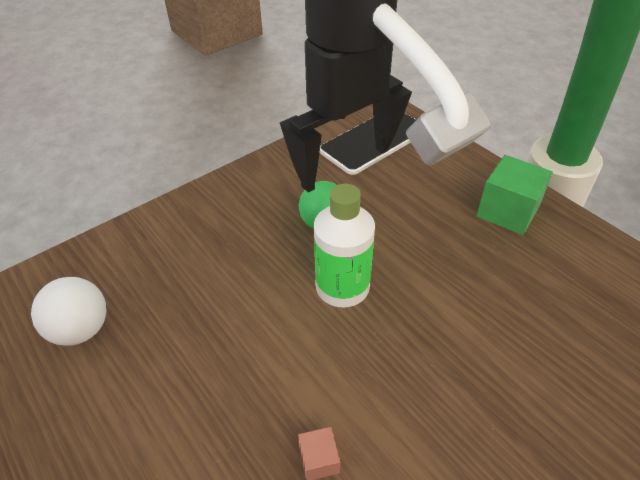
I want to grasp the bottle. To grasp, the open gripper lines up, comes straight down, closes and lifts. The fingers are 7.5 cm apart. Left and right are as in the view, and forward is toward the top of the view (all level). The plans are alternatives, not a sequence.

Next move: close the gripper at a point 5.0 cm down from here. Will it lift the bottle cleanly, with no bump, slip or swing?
Yes

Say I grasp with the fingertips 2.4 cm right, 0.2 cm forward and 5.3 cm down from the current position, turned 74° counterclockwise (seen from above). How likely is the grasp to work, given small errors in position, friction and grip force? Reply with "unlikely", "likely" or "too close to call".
unlikely

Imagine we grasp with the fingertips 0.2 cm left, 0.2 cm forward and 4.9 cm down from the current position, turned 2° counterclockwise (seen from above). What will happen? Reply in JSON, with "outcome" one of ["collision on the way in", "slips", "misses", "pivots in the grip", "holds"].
{"outcome": "holds"}
